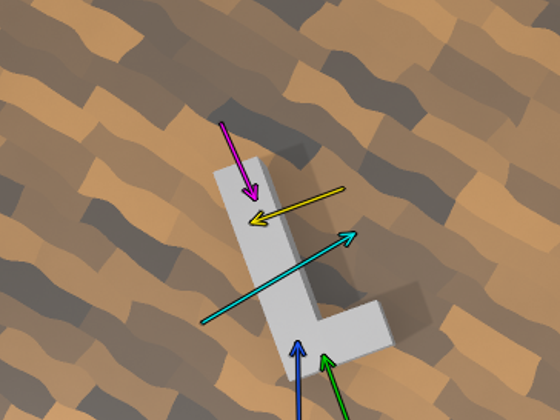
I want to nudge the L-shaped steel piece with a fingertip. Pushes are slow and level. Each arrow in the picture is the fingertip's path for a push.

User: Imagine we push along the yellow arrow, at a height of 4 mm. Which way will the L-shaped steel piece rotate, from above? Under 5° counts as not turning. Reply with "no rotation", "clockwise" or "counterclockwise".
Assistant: counterclockwise

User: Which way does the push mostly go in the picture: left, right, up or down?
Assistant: left
